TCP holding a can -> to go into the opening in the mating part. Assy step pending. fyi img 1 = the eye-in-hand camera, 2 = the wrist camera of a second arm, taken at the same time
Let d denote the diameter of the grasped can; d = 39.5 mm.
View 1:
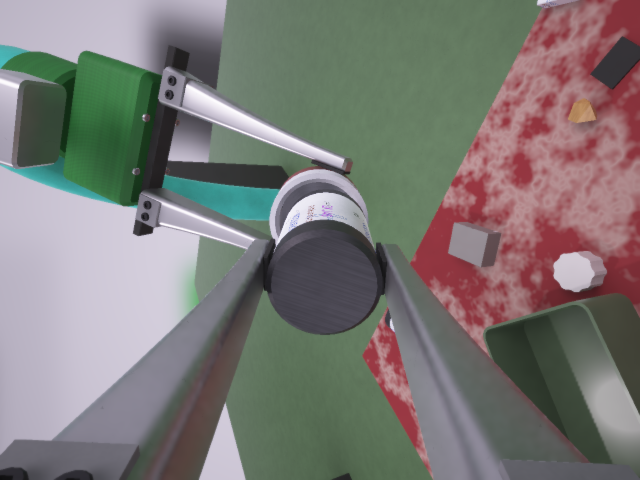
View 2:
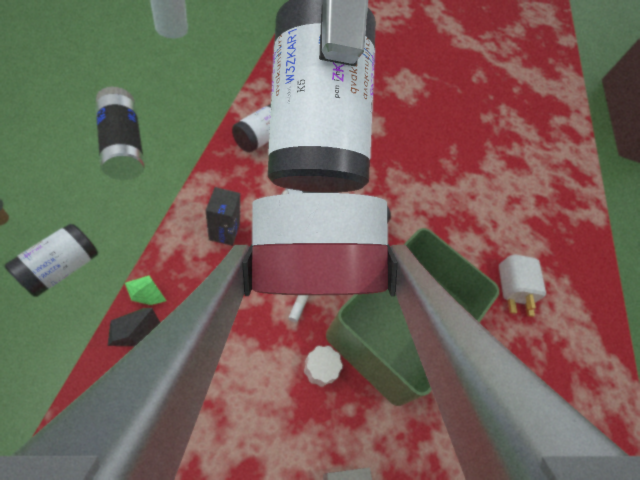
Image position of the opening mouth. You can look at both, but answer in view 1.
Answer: [319, 222]
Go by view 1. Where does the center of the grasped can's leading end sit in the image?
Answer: [326, 227]
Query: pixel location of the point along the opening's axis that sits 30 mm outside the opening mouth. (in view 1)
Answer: [319, 239]
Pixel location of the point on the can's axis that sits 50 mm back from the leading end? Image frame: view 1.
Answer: [324, 268]
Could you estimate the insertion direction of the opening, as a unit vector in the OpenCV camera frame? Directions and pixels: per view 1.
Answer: [0.00, -0.29, 0.96]
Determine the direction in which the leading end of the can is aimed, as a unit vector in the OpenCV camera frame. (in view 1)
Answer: [0.02, -0.33, 0.94]
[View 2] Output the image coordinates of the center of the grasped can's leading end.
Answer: [318, 185]
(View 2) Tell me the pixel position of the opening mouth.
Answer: [319, 204]
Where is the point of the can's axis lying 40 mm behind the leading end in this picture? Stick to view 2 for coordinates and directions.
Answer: [322, 84]
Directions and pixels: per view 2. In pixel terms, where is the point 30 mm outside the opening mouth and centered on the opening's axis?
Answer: [319, 126]
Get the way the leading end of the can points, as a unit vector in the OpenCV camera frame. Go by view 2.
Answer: [-0.05, 1.00, -0.04]
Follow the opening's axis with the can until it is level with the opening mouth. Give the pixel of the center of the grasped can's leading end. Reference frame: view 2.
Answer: [318, 205]
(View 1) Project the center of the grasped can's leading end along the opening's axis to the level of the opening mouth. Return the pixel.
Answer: [325, 223]
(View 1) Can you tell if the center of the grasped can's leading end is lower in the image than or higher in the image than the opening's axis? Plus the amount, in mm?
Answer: Lower, 0.5 mm
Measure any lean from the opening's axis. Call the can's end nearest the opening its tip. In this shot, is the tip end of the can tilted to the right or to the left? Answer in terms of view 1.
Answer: It's tilted to the right.
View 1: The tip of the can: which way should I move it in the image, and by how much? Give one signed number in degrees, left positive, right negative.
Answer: 2°
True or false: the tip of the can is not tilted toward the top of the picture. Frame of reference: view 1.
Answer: False
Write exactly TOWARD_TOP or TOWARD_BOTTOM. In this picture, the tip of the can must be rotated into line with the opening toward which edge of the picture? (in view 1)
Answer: TOWARD_BOTTOM
